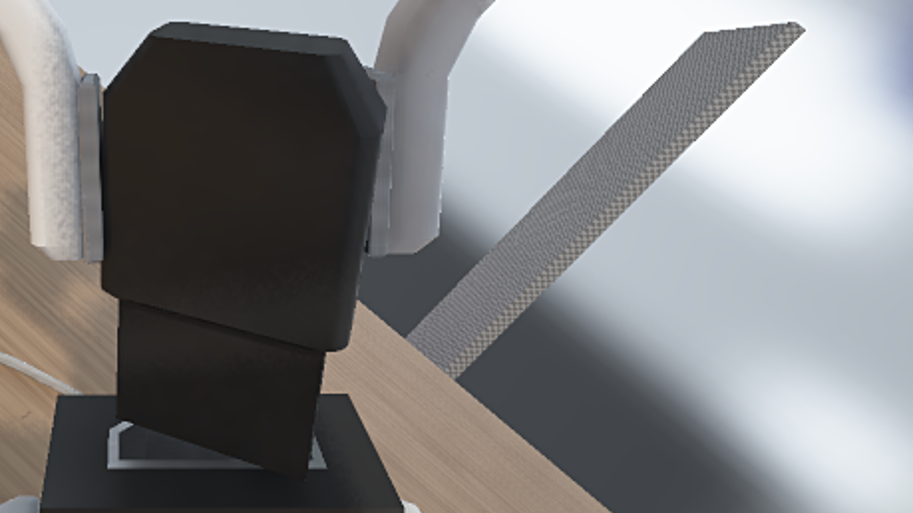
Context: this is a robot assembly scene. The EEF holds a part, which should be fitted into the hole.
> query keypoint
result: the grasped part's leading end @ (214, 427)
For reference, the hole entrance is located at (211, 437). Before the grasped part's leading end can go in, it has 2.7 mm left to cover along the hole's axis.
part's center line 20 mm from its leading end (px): (227, 275)
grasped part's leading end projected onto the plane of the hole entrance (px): (213, 448)
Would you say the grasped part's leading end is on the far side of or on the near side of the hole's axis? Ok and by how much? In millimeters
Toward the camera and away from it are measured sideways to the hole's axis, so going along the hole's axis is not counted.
1.7 mm to the near side
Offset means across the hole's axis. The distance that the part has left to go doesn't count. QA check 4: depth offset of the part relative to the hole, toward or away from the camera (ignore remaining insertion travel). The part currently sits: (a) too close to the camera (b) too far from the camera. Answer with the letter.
a
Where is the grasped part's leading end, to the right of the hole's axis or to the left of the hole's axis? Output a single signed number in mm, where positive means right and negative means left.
0.3
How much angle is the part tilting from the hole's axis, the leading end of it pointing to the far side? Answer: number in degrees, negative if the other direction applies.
5
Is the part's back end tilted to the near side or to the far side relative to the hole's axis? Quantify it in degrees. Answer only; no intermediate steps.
5 degrees to the near side
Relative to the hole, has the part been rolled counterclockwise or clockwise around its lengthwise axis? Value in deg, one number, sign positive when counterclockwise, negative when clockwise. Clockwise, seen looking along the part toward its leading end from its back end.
-23
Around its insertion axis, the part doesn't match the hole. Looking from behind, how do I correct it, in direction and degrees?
Counter-clockwise by 23°
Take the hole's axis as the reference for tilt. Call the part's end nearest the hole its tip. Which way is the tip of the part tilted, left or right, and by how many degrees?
Left, 3 degrees
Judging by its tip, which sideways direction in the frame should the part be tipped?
Right
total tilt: 6 degrees
